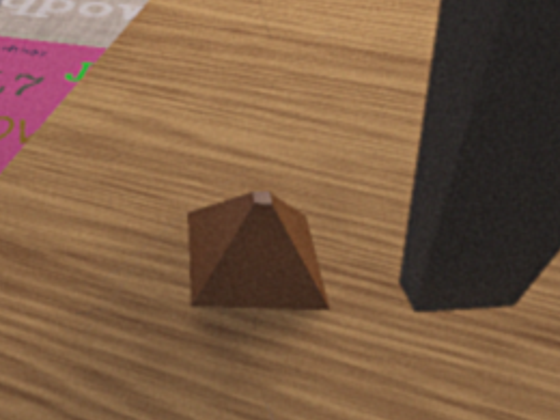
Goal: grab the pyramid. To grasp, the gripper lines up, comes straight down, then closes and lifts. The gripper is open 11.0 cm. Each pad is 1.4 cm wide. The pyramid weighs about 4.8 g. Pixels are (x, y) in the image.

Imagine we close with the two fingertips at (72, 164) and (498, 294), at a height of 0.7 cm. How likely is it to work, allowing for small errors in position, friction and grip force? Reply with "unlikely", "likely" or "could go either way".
unlikely
